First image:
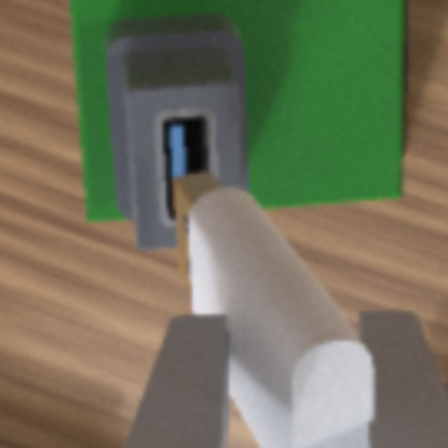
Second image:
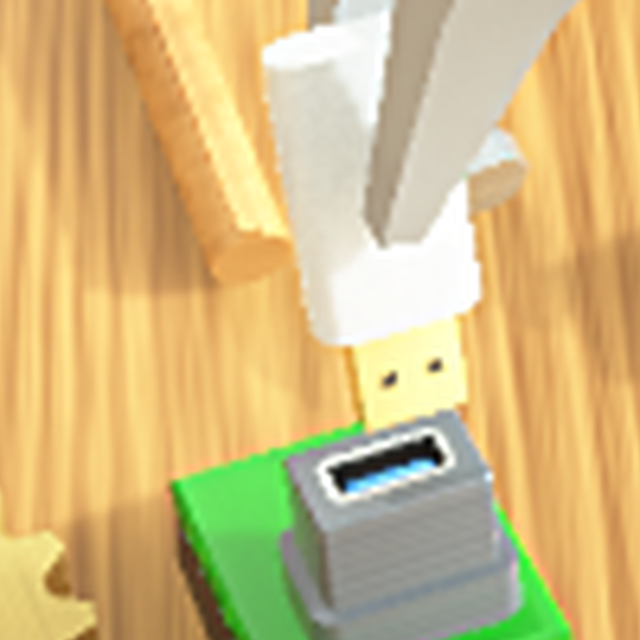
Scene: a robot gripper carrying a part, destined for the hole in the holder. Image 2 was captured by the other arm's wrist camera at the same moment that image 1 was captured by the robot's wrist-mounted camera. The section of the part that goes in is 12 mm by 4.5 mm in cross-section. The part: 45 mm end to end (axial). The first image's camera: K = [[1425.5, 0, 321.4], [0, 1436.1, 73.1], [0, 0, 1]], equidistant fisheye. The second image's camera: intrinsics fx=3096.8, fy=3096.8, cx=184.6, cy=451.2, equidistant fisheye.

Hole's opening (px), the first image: (186, 168)
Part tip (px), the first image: (194, 222)
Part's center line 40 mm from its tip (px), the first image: (313, 401)
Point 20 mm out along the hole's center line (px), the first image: (201, 242)
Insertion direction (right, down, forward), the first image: [-0.16, -0.32, 0.93]
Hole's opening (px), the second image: (386, 465)
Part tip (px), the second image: (412, 408)
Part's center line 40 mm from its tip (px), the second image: (354, 82)
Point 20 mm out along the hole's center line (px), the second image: (369, 329)
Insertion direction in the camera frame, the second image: [0.13, 0.72, 0.68]
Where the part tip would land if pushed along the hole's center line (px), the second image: (417, 454)
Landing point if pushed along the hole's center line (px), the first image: (190, 197)
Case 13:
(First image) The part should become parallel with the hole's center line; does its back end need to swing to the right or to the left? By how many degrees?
Left, 10 degrees
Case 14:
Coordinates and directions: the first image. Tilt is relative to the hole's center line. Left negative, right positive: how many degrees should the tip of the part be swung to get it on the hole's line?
10°
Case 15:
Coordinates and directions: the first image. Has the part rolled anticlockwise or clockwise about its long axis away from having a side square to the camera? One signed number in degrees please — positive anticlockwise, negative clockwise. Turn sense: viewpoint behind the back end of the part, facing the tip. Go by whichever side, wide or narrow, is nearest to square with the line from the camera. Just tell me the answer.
-27
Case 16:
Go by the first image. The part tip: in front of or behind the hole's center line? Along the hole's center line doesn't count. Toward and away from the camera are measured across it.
Behind
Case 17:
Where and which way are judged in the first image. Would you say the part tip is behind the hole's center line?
Yes
